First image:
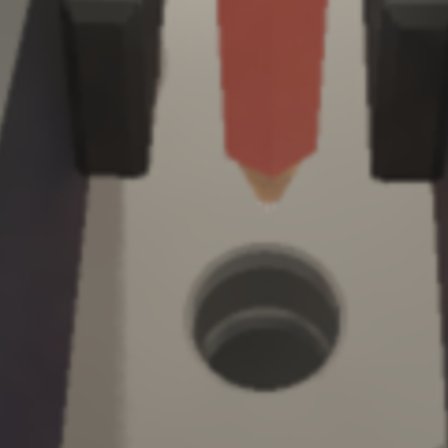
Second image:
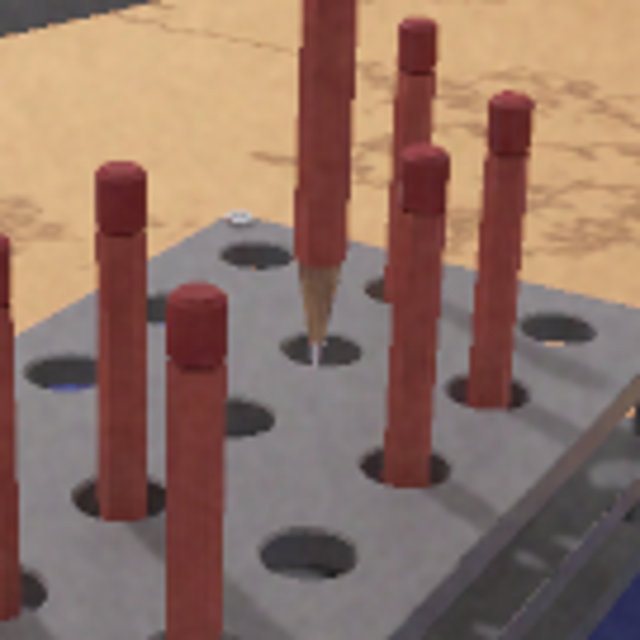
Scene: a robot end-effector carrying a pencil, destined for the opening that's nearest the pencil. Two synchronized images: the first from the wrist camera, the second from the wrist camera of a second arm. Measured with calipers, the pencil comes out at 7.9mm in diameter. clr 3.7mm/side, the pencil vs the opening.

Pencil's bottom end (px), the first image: (269, 208)
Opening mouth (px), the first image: (265, 318)
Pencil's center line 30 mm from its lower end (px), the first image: (269, 61)
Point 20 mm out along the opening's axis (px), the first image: (265, 259)
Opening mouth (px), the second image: (309, 552)
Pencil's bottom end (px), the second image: (315, 367)
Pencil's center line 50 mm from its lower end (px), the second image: (328, 42)
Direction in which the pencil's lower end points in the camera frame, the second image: [-0.06, 0.90, 0.42]
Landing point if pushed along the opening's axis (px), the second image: (308, 549)
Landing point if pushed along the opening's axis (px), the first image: (268, 309)
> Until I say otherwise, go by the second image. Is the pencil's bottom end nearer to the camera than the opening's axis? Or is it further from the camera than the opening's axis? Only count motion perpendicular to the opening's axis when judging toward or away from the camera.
Further
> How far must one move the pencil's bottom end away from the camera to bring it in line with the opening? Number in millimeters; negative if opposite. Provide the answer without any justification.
-1.0
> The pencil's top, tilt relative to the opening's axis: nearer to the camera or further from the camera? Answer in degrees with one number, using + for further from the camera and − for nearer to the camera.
0
